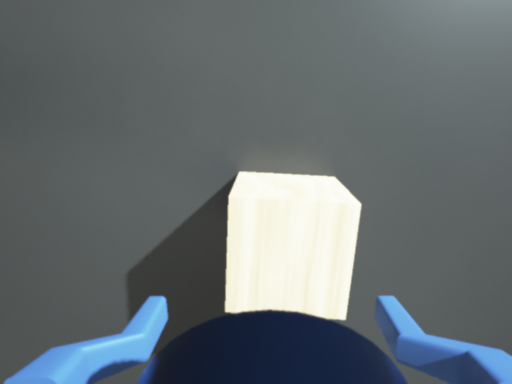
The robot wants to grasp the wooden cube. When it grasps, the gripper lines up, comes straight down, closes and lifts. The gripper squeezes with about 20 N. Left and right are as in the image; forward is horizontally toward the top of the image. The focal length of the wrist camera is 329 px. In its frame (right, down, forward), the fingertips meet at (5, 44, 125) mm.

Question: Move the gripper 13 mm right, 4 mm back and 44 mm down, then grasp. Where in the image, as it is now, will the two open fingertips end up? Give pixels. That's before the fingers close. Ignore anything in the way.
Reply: (217, 266) and (372, 265)

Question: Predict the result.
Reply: It's held firmly, and lifts cleanly.

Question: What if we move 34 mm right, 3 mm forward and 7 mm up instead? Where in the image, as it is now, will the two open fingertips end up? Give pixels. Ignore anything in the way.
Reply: (254, 314) and (480, 314)

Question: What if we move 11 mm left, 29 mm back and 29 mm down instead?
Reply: (166, 326) and (327, 326)

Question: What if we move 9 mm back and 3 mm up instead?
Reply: (165, 335) and (375, 335)
